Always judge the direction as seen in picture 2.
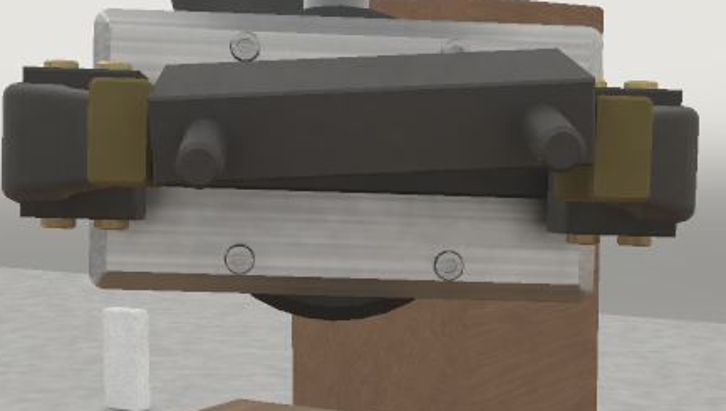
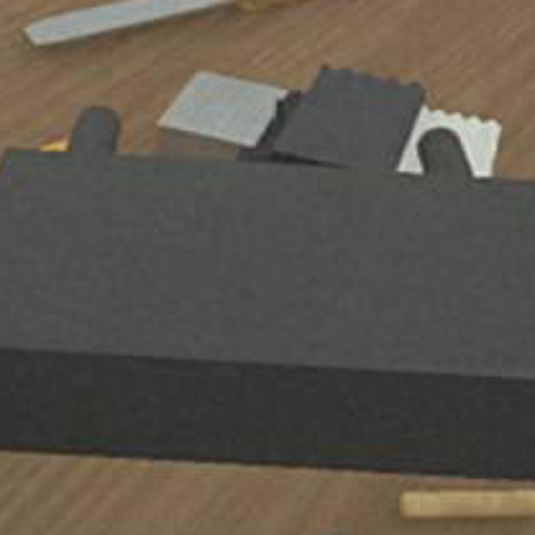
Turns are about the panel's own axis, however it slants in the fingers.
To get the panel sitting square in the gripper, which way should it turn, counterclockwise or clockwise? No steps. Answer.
counterclockwise
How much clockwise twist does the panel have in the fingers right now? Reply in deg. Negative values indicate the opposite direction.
4.5
